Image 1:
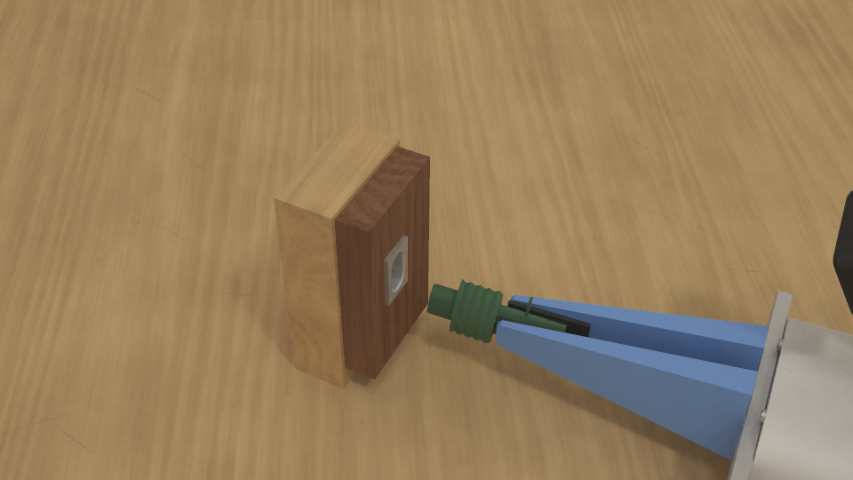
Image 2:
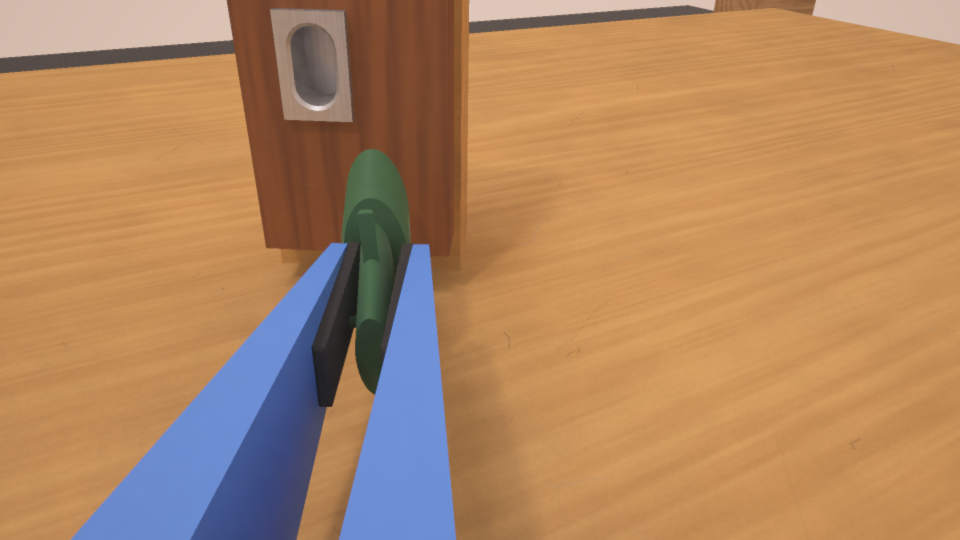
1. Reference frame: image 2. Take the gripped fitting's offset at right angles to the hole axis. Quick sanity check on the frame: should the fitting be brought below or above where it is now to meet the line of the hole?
Above
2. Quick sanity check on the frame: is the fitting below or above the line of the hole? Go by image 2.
Below
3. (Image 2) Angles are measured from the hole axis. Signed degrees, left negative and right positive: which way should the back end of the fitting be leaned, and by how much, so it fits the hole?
-9°
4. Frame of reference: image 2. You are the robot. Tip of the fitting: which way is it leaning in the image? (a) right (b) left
b
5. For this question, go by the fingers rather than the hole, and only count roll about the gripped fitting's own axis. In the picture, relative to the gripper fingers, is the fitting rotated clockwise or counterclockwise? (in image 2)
It's rotated counterclockwise.
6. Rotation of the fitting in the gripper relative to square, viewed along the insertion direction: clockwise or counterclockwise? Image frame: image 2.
Counterclockwise
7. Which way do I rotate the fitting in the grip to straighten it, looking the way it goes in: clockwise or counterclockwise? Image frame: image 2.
clockwise
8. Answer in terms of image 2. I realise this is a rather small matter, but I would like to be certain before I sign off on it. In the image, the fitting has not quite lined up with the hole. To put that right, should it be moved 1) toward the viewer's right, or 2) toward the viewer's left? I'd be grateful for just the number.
2
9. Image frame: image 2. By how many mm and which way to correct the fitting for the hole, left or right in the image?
13 mm left
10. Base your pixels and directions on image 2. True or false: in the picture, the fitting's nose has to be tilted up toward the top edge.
False
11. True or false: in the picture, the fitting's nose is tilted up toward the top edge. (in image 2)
True
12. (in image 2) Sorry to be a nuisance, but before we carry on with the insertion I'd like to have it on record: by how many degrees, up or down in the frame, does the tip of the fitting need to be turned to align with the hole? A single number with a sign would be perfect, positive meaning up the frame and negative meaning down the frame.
-7°
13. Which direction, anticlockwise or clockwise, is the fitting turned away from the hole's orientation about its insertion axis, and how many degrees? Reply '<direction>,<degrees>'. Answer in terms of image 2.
anticlockwise,2
